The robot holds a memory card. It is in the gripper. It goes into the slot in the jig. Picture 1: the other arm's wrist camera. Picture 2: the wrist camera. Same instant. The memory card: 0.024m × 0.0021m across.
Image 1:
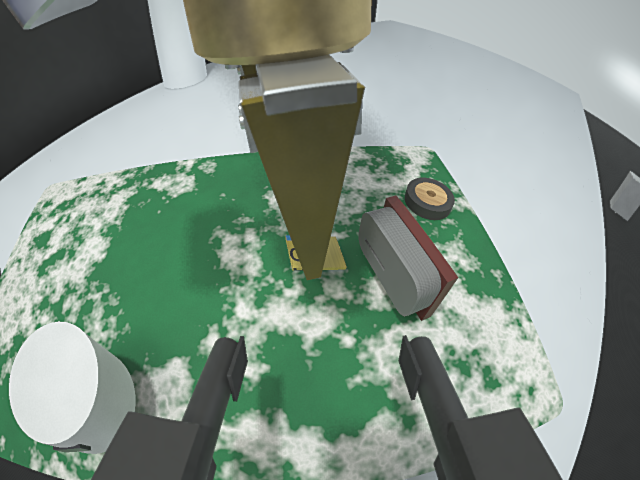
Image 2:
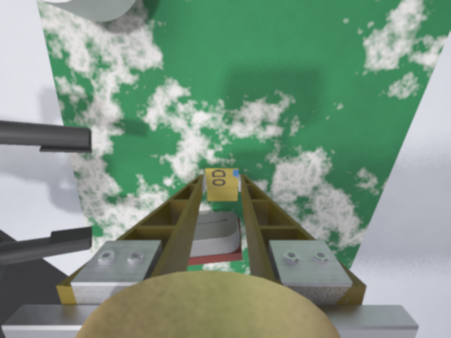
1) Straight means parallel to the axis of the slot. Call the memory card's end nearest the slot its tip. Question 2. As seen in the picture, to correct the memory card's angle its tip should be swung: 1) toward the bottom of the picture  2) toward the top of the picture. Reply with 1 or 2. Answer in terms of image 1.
2

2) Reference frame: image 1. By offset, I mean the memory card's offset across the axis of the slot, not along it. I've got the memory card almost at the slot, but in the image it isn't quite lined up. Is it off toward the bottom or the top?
top

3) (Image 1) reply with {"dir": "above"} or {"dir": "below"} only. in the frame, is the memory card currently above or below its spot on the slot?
{"dir": "above"}

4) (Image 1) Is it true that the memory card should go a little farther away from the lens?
No

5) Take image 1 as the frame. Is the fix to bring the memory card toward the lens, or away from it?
Toward the lens, 9 mm.

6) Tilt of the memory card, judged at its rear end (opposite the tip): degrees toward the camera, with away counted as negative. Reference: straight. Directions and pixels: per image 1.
7.5°
